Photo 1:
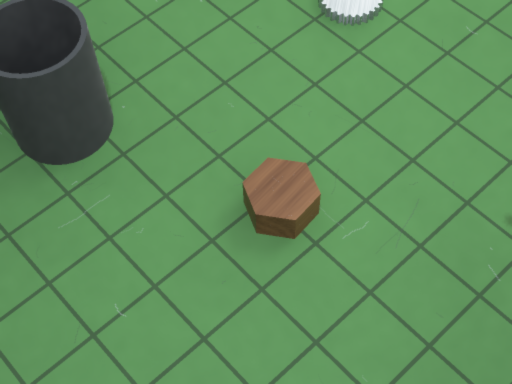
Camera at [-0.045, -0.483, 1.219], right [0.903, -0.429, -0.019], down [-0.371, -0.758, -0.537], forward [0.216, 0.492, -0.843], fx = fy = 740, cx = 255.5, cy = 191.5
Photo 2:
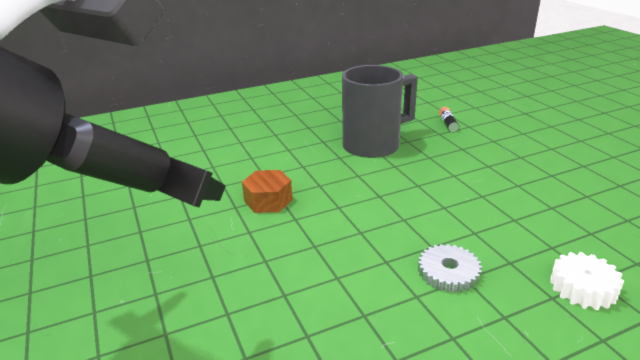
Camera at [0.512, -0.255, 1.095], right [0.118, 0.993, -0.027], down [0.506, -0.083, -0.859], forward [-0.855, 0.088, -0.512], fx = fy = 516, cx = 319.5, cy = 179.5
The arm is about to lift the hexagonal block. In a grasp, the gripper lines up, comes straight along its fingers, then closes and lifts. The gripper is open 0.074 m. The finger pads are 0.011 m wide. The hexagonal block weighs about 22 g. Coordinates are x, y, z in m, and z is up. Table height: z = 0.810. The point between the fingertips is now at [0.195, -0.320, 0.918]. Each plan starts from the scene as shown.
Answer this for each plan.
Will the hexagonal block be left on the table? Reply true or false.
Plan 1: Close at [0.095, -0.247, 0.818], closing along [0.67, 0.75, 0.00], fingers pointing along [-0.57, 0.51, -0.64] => true
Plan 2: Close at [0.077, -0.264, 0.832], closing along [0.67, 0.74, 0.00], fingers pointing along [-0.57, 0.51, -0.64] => false
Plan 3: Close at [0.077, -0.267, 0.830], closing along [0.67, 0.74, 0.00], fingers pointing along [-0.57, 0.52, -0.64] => false
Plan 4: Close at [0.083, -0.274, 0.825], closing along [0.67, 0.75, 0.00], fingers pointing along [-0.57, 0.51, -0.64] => true
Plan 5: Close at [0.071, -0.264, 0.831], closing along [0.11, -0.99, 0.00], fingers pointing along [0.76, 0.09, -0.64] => false
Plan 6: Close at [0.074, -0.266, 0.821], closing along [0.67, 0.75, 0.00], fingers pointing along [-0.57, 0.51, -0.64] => false
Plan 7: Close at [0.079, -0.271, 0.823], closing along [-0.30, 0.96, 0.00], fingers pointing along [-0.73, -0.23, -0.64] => false
